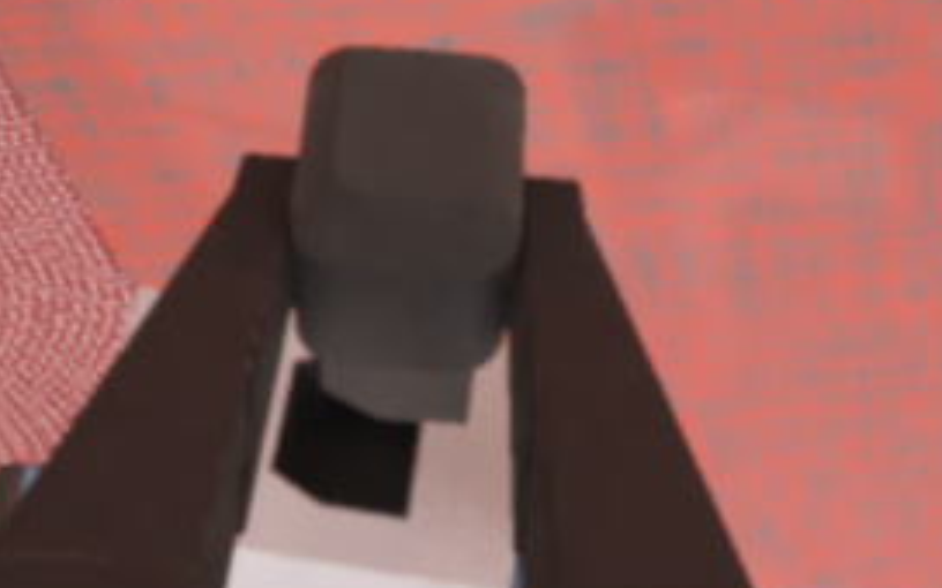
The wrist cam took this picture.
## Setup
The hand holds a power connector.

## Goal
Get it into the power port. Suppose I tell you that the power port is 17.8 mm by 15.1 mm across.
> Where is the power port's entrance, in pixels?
(350,425)

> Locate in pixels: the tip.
(400,335)

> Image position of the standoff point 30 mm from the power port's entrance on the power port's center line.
(357,284)

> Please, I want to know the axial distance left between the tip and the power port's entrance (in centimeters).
1.8 cm

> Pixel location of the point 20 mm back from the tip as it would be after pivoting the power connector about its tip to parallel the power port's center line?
(408,232)

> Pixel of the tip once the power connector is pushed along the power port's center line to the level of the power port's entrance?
(393,418)

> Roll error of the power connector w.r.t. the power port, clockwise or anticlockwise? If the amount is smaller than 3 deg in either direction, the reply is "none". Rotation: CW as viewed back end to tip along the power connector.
Anticlockwise

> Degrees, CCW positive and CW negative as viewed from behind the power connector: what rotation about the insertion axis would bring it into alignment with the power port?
-4.8°

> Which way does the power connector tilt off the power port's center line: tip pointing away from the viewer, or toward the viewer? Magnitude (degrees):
Away, 4.8 deg

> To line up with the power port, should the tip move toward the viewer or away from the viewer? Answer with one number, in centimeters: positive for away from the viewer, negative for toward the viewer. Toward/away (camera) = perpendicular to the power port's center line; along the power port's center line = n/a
-0.1

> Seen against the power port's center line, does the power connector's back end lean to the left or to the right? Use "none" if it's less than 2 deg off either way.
none

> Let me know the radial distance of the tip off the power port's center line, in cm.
0.5 cm

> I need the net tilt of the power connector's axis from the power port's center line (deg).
4.8 deg
